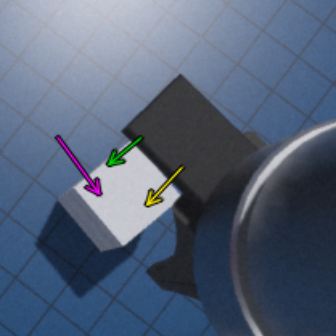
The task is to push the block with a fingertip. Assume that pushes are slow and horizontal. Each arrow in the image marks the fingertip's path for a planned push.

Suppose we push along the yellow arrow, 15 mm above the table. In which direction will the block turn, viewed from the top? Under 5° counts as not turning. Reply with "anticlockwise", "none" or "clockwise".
clockwise
